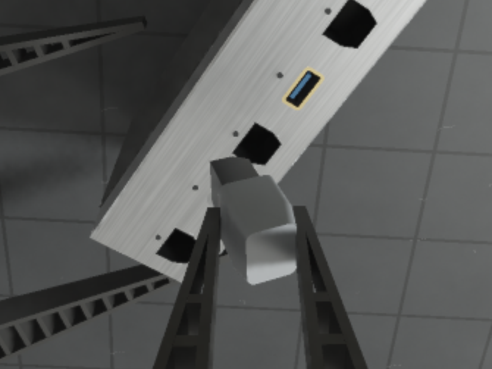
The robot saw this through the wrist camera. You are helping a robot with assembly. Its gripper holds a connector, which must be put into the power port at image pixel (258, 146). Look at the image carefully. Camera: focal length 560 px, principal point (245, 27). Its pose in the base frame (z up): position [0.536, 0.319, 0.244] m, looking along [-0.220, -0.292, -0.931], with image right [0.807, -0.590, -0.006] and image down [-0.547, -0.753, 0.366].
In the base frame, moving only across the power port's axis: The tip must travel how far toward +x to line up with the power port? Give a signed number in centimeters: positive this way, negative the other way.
+0.27
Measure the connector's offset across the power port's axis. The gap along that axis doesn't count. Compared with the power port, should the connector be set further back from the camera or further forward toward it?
Further back
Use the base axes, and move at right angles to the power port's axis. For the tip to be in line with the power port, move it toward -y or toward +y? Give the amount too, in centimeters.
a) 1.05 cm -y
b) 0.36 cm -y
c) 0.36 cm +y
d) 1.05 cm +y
a
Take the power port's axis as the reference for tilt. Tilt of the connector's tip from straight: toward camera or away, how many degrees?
Away, 2.4°
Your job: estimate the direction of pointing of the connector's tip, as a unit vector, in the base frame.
[-0.29, 0.17, -0.94]
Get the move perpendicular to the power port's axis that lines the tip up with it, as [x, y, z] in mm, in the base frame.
[2.7, -10.5, 0.0]
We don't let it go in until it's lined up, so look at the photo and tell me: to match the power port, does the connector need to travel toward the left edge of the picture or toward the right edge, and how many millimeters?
Toward the right edge, 8.4 mm
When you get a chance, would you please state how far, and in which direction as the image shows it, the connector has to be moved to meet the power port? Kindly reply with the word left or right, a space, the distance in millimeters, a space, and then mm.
right 8.4 mm
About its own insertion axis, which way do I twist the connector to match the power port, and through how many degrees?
Clockwise, through 34.4 degrees.
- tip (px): (229, 177)
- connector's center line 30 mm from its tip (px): (269, 248)
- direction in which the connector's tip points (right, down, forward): [-0.33, -0.31, 0.89]
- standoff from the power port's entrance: 2.57 cm
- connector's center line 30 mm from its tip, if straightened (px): (225, 258)
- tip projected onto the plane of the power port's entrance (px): (232, 127)
